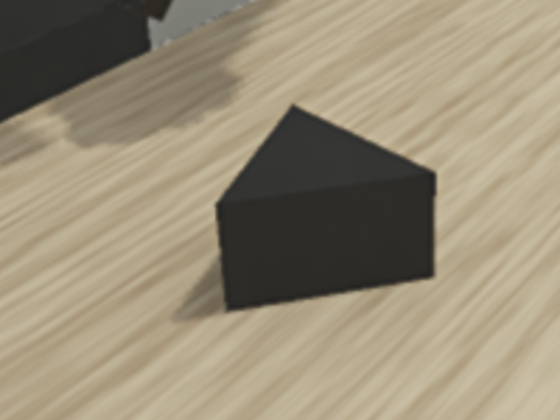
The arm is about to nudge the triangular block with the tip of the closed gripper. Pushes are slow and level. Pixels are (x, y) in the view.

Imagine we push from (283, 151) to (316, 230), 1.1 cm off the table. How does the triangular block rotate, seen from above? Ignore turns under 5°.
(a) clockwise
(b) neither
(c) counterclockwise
b
